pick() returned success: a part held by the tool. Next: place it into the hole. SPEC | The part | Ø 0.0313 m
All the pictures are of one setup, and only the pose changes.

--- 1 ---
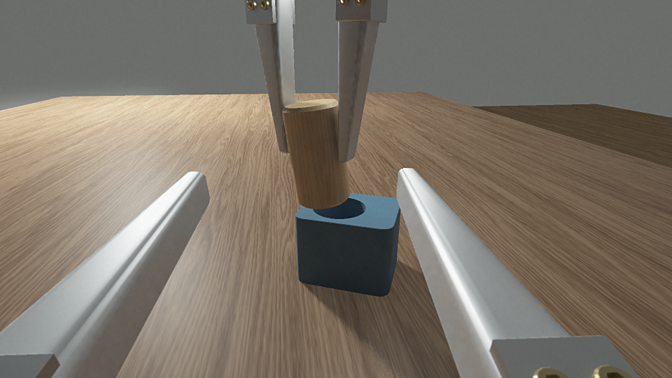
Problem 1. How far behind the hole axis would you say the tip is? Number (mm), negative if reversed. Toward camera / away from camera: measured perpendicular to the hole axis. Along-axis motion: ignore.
-17.5
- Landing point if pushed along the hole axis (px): [324, 219]

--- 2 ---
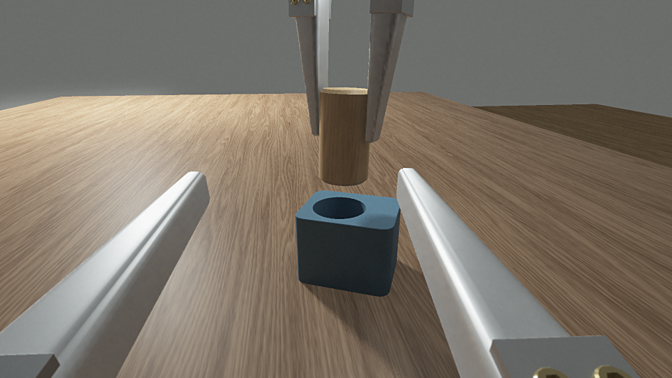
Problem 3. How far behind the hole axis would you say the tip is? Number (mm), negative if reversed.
4.3
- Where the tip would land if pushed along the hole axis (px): [342, 204]

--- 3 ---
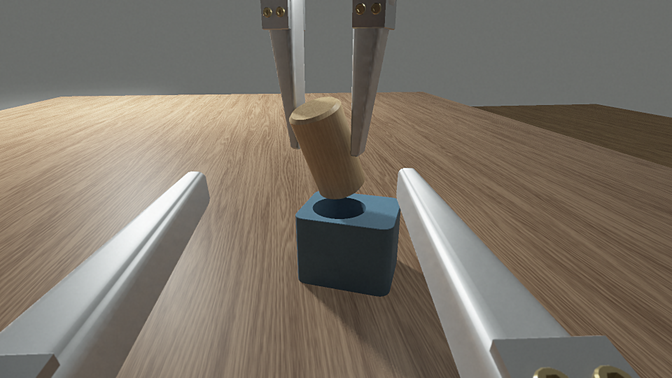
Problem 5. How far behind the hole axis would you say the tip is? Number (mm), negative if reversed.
5.9
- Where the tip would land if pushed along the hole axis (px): [342, 203]

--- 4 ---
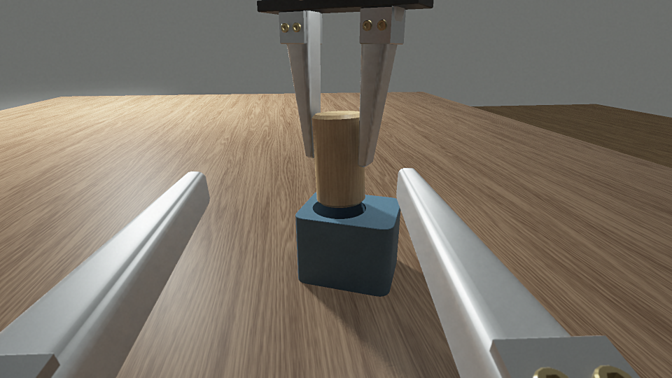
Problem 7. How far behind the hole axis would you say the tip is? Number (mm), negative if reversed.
2.4
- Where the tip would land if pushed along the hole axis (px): [341, 205]
